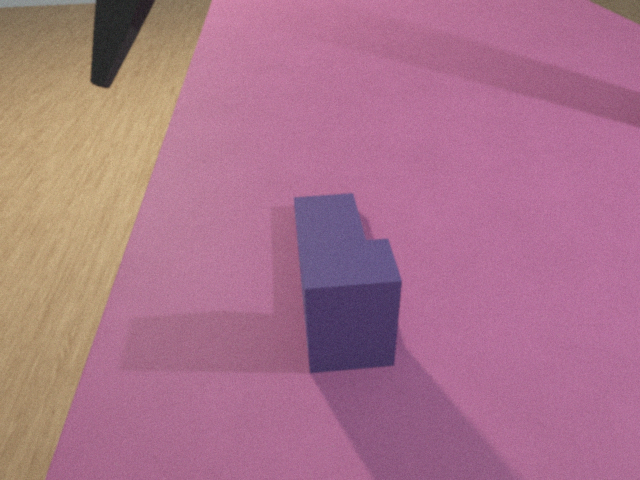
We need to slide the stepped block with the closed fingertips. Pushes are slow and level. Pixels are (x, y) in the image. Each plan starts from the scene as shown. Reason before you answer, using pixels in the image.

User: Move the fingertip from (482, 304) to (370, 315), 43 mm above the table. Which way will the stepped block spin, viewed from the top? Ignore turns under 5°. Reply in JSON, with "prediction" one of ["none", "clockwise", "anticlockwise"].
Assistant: Center of mass: (340, 279)
Looking along the push, its line passes 54 mm left of the center of mass.
Pushing on the left turns it clockwise.
Answer: {"prediction": "clockwise"}

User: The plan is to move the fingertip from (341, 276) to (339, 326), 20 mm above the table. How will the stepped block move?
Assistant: Center of mass: (340, 279)
The line of the push goes through the center of mass.
That leaves almost no lever to turn it.
Answer: It slides along with almost no turn.
